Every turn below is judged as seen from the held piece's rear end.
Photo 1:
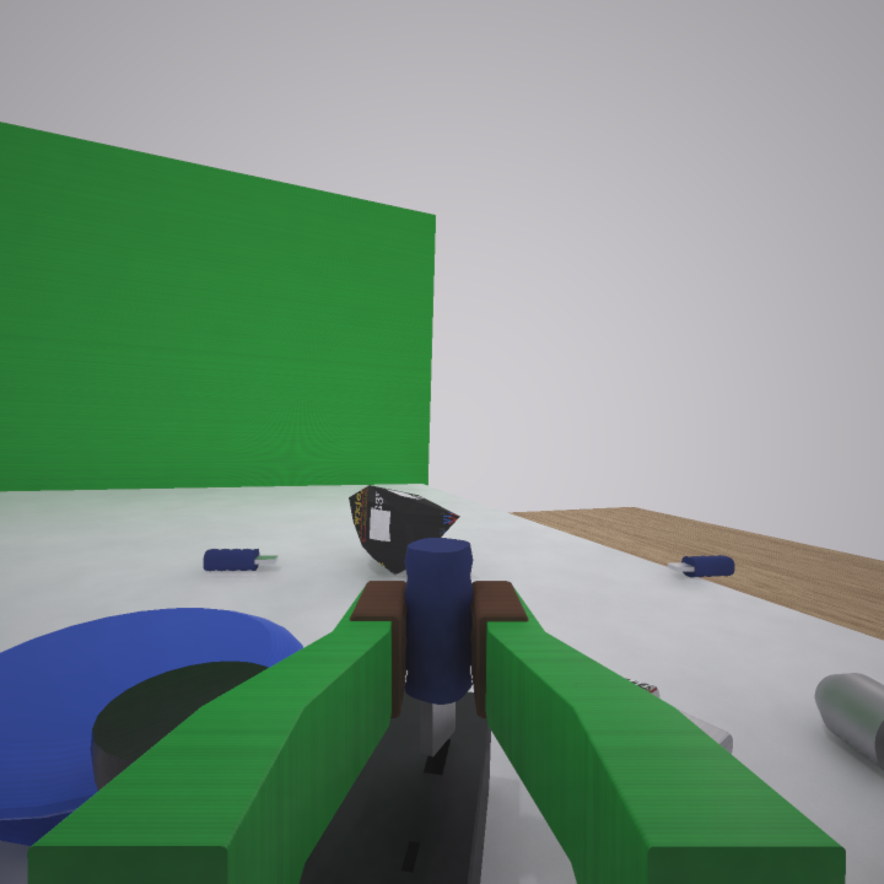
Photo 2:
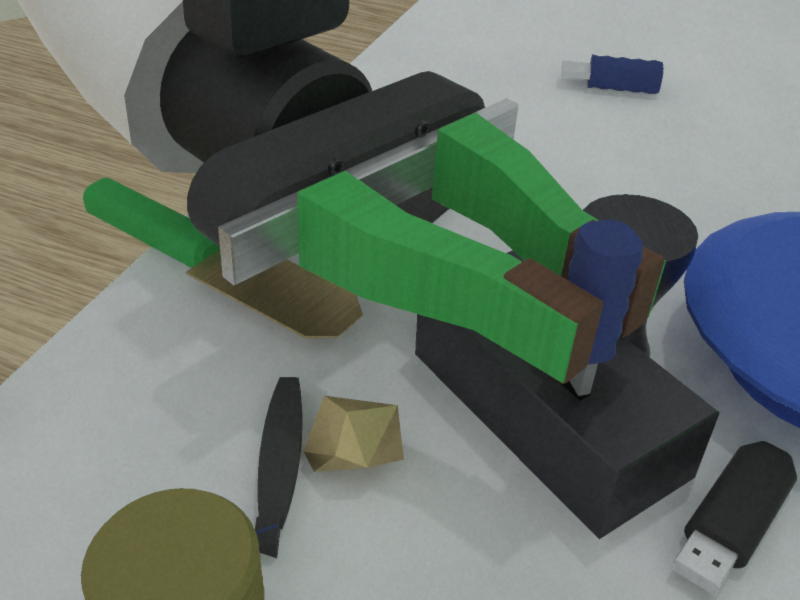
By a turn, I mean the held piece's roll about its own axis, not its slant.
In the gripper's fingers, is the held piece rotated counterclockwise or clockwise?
Clockwise
